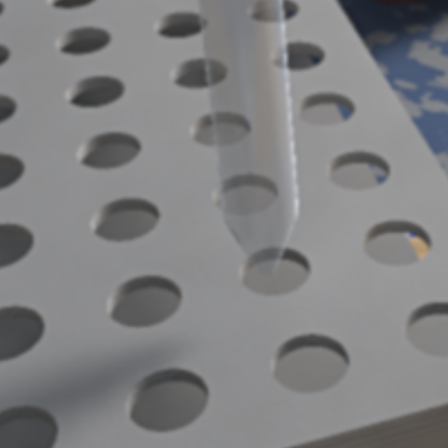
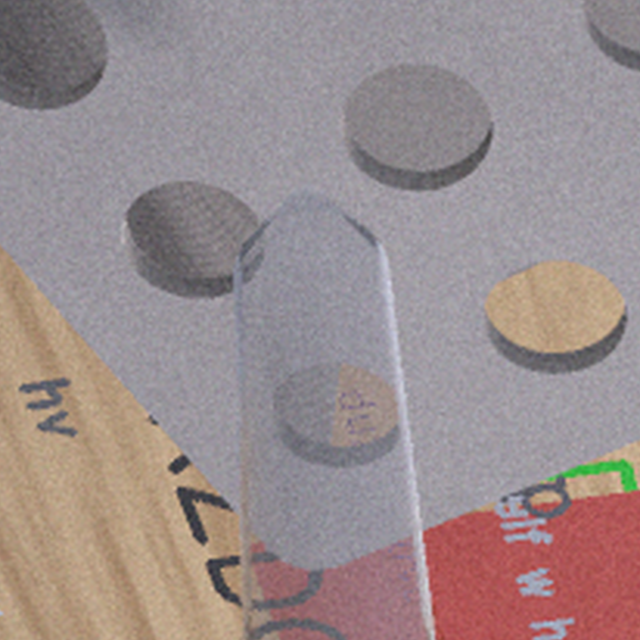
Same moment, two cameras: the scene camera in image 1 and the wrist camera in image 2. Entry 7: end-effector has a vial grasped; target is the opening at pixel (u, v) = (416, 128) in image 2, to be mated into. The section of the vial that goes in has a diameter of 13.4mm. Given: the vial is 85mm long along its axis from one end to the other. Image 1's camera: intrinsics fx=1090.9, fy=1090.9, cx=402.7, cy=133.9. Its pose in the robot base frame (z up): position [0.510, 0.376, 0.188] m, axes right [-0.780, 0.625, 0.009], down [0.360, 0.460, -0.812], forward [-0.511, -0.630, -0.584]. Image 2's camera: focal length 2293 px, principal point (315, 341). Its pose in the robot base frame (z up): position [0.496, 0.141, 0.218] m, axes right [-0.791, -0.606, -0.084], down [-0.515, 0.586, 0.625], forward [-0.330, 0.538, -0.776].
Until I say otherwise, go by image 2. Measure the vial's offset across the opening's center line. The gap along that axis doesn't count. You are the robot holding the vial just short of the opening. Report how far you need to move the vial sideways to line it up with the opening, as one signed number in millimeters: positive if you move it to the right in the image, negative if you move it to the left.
+9 mm
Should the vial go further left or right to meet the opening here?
right
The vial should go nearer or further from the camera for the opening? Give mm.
Nearer, 3 mm.
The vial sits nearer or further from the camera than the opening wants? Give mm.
Further, 3 mm.
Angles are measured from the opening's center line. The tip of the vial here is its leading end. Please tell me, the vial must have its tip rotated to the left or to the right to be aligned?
To the right.
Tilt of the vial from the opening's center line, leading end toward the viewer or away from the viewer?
Away
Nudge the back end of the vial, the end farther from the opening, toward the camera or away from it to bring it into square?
Away from it
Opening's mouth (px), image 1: (274, 270)
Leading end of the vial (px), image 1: (266, 269)
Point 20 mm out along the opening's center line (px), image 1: (268, 191)
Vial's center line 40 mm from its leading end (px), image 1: (247, 72)
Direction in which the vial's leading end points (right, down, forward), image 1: [0.02, 0.88, 0.47]
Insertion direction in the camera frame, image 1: [-0.01, 0.81, 0.58]
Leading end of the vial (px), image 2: (305, 202)
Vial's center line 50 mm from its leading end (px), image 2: (333, 570)
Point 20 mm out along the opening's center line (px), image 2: (404, 259)
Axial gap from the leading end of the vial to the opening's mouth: 9 mm
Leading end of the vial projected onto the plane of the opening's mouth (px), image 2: (314, 144)
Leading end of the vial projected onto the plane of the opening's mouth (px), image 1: (269, 305)
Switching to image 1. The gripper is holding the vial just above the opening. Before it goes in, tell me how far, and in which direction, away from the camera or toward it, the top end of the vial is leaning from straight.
8 degrees, away from the camera
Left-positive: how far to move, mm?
-2 mm
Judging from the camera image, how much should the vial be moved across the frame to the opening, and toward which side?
2 mm toward the right
